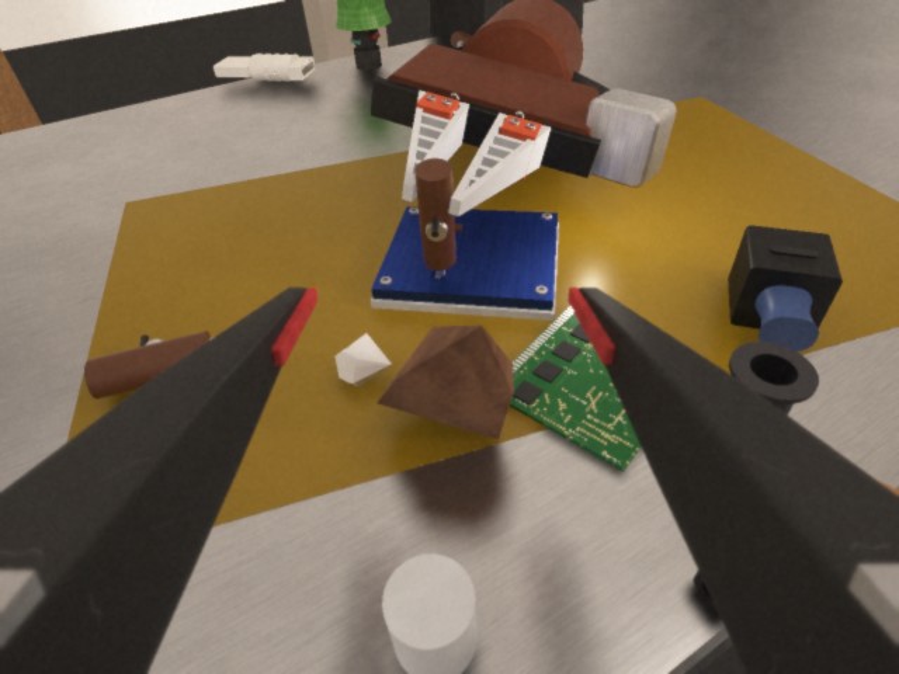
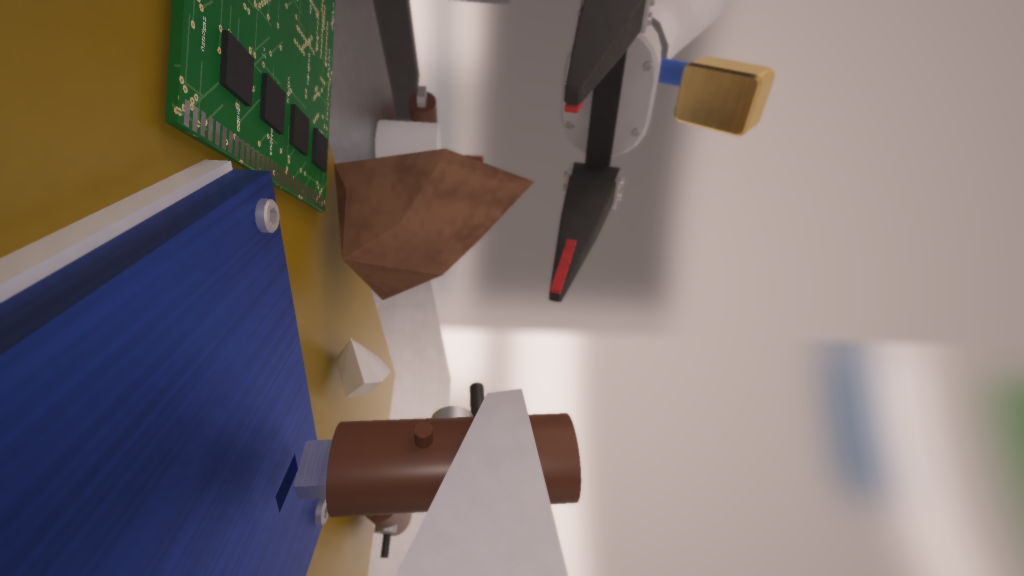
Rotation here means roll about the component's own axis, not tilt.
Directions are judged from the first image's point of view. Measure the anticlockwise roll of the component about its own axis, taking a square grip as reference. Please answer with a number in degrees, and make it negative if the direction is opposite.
17
